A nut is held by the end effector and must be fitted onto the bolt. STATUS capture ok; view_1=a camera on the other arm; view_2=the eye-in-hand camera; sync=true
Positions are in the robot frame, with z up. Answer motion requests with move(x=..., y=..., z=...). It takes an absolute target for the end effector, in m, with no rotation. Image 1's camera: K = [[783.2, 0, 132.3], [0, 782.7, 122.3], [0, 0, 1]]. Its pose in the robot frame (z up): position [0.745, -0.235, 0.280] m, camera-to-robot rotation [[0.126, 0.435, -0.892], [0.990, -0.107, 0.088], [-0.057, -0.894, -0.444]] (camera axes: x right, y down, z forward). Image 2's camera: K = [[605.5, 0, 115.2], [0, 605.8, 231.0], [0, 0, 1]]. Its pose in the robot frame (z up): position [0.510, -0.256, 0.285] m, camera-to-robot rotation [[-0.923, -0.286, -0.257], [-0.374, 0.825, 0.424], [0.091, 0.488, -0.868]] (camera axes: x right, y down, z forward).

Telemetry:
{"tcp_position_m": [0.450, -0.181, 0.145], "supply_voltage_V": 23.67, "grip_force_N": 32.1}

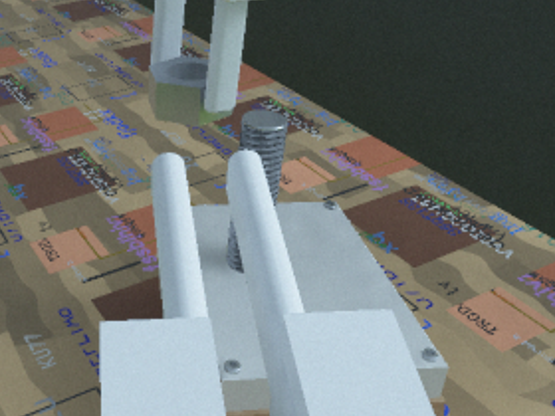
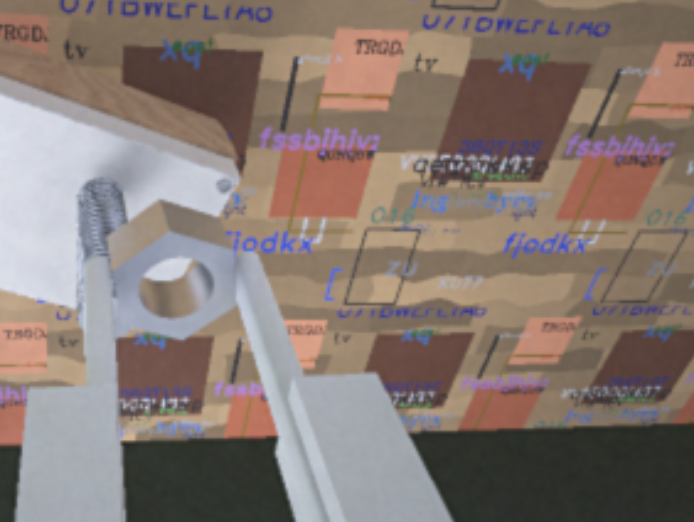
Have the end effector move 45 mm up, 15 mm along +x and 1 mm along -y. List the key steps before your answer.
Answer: Now at [0.450, -0.181, 0.145]
Move by [0.015, -0.001, 0.045]
x: 0.450 + 0.015 = 0.465
y: -0.181 - 0.001 = -0.182
z: 0.145 + 0.045 = 0.190
So: move(x=0.465, y=-0.182, z=0.190)

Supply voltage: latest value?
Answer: 23.67 V

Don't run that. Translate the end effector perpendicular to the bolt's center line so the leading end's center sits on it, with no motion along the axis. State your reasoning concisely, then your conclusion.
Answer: Now at [0.450, -0.181, 0.145]
Move by [0.005, 0.032, -0.003]
x: 0.450 + 0.005 = 0.455
y: -0.181 + 0.032 = -0.149
z: 0.145 - 0.003 = 0.142
So: move(x=0.455, y=-0.149, z=0.142)
